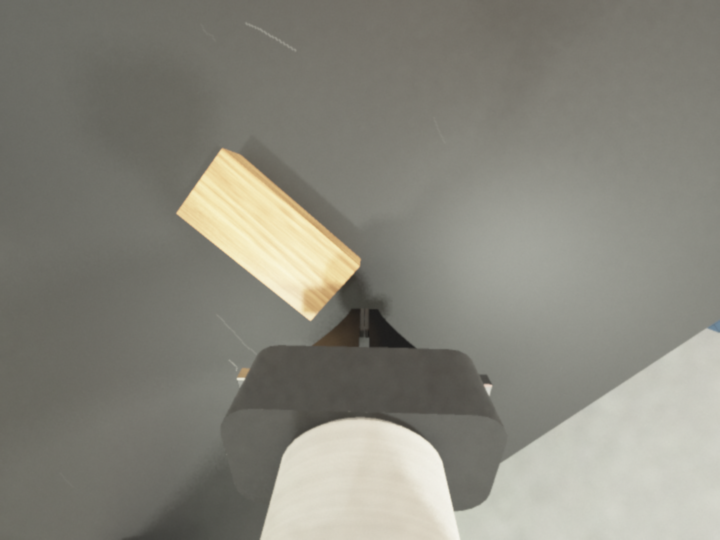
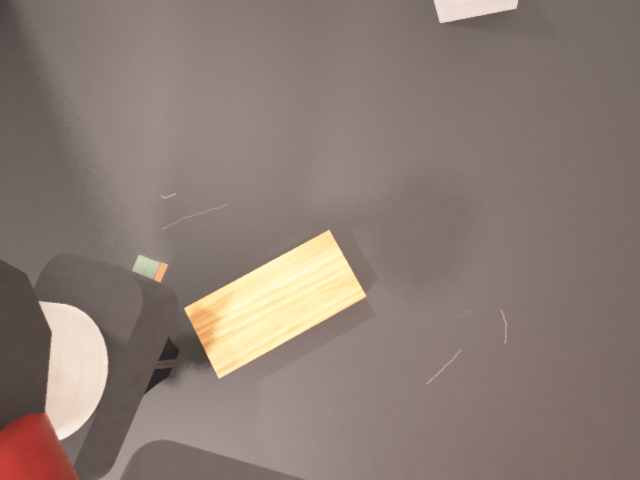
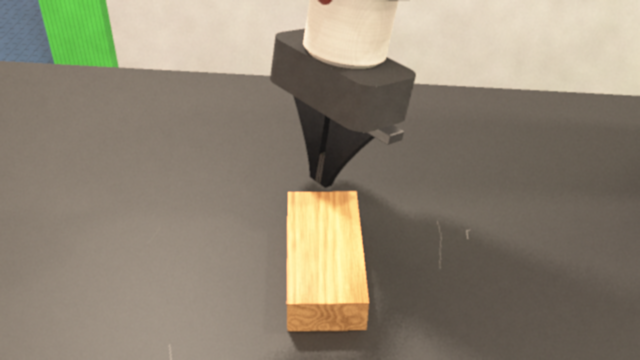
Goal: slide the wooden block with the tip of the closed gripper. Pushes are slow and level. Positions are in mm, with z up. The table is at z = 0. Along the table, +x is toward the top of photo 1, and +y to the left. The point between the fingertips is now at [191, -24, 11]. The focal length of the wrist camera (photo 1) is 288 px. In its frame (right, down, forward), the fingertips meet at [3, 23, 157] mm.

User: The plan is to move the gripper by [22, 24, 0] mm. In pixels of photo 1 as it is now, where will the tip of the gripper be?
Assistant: [319, 272]

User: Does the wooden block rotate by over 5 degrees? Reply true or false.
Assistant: false
